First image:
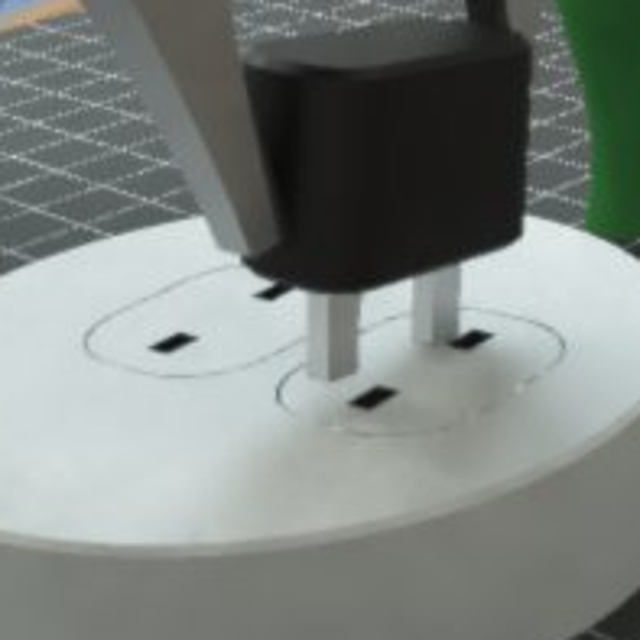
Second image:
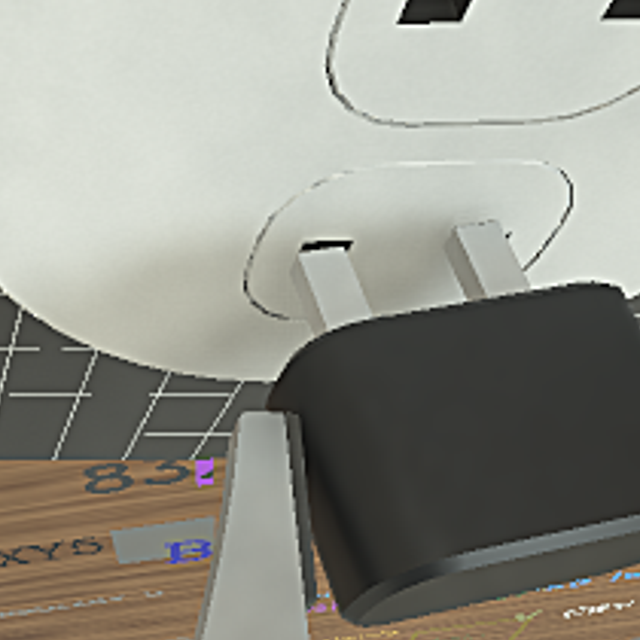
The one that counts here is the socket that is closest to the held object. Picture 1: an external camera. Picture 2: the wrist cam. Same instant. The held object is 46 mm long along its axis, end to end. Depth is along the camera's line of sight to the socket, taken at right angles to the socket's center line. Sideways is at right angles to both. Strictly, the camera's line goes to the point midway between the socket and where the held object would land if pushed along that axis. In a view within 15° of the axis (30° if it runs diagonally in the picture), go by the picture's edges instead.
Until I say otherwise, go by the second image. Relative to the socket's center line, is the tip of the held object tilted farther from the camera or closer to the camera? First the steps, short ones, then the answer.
If it were straight, the held object would be seen about 56° from end-on
It's seen about 62° from end-on
Its tail end leans 62 - 56 = 6° farther from the camera, so its tip points closer to the camera
=> closer

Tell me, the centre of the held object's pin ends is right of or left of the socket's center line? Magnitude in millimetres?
left, 1.0 mm

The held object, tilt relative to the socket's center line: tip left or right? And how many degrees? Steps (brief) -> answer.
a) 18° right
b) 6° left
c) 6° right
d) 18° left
Tip at (393, 243)
30 mm back along its center line: (481, 446)
If it were straight, that would be at (450, 446)
The difference has a component of 29.9 px right
At about 8.95 px/mm, that's 29.9 / 8.95 = 3.3 mm
Its tail end leans asin(3.3 / 30) = 6° that way, so its tip points left
=> b

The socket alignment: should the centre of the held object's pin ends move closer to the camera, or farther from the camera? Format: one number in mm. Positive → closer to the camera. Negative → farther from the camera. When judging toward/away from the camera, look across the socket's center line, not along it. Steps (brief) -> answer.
The second image: tip at (393, 243), socket at (402, 248)
The first image: tip at (385, 357), socket at (423, 368)
Let g be the gap along the axis, d the offset away from the second image's camera, and s the offset to the right in the second image
s ≈ -1.0 mm
In the second image it looks -1.0 mm out along the axis: 0.83 g + 0.55 d = -1.0
In the first image it looks -5.3 mm across the axis (right is positive): 0.97 d + 0.23 s = -5.3
Solving: g = 2.3 mm, d = -5.2 mm
=> -5.2

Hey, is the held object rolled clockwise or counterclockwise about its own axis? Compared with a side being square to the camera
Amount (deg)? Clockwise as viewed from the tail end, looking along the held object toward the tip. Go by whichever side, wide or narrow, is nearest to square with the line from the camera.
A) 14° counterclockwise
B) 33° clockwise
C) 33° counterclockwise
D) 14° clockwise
B
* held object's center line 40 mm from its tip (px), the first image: (392, 87)
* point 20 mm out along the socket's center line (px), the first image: (410, 241)
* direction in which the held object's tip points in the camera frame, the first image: [-0.08, 0.95, 0.30]
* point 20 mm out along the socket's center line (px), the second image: (439, 375)
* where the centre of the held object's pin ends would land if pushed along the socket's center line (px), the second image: (389, 230)
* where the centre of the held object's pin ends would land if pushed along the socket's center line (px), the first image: (386, 371)
